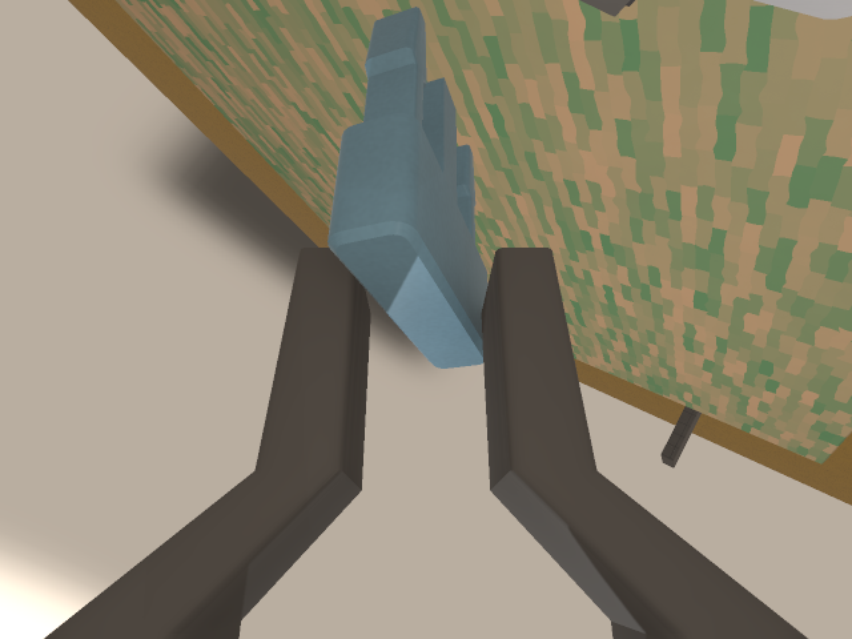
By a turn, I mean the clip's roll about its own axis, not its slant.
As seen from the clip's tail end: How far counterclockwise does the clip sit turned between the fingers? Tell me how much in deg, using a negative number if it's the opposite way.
20
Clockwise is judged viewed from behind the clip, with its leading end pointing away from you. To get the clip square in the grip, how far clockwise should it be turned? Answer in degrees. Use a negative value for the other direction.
20
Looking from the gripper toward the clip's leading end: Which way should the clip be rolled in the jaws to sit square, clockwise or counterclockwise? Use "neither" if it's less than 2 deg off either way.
clockwise
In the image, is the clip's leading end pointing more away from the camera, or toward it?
away
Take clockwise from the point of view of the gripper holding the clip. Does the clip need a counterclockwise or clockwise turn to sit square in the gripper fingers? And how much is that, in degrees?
clockwise, 20 deg
